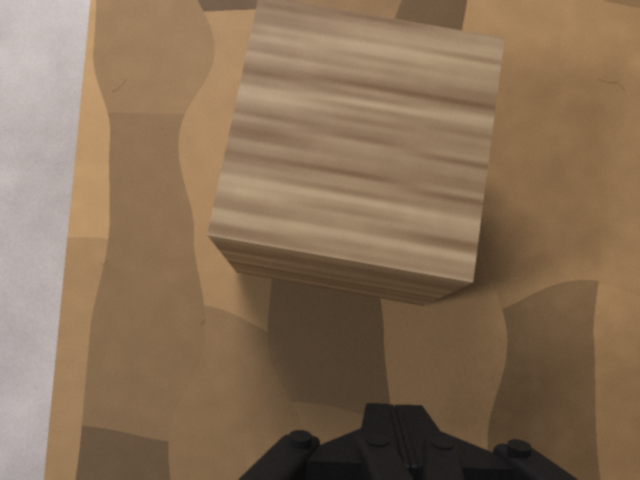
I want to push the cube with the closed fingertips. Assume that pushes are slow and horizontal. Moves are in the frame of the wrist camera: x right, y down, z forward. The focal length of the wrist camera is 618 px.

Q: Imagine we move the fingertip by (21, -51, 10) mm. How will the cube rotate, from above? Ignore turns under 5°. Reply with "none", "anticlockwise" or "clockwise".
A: anticlockwise

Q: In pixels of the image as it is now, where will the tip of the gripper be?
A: (470, 220)
